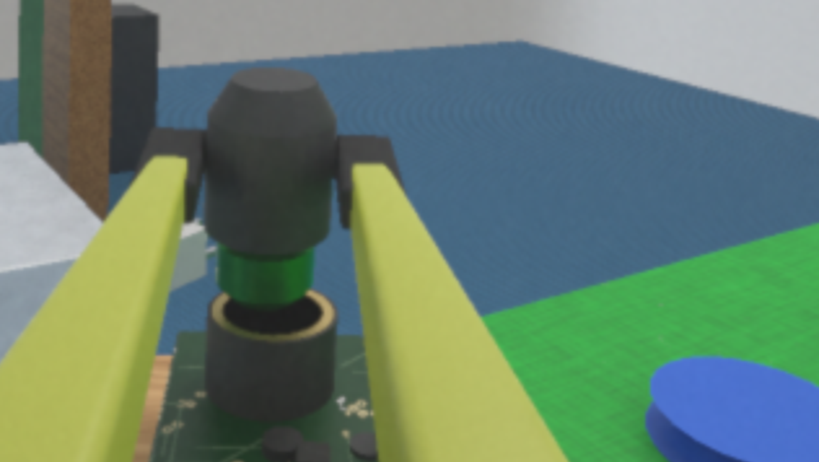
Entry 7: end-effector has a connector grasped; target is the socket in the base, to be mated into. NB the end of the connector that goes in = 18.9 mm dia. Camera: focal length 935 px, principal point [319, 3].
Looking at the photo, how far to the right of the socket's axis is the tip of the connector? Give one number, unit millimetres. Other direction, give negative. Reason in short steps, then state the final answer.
Bottom at [263, 292], socket at [272, 310]
Gap along the axis ≈ 1.9 mm
Pushed straight in, it lands at [263, 301]
Its miss has a component of 9.8 px to the left
Scale that way ≈ 5.21 px/mm
Offset = 9.8 / 5.21 = 1.9 mm
=> -1.9
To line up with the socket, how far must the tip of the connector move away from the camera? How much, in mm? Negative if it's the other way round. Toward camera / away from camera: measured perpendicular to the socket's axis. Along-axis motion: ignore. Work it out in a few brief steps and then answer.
Bottom at [263, 292], socket at [272, 310]
Gap along the axis ≈ 1.9 mm
Pushed straight in, it lands at [263, 301]
Its miss has a component of 8.4 px further from the camera
Scale that way ≈ 2.44 px/mm
Offset = 8.4 / 2.44 = 3.4 mm
=> -3.4
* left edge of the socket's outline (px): [221, 308]
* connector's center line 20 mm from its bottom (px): [268, 195]
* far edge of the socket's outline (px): [273, 287]
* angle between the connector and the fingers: 92 degrees
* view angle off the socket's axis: 63 degrees
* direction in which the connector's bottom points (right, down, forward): [-0.06, 0.98, 0.20]
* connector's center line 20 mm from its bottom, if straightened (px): [268, 193]
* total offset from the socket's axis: 3.9 mm
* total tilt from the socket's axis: 3 degrees
